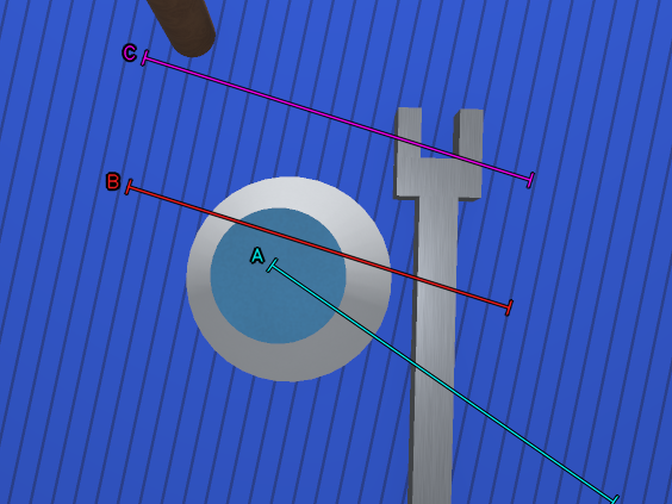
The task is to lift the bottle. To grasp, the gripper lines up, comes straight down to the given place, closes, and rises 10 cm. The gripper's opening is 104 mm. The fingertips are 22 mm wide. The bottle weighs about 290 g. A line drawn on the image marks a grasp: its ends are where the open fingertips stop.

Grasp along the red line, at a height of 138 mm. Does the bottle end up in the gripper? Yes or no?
Yes
